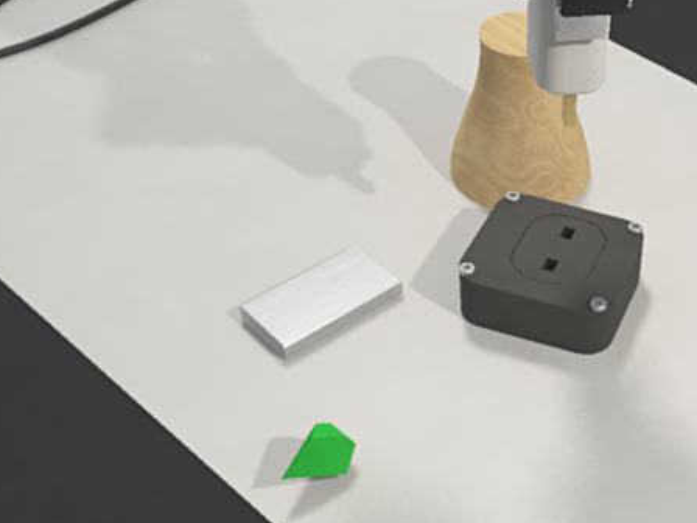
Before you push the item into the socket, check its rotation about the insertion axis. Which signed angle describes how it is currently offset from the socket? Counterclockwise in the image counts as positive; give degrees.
+30.1°
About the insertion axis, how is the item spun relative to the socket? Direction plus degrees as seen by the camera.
CCW 30.1°
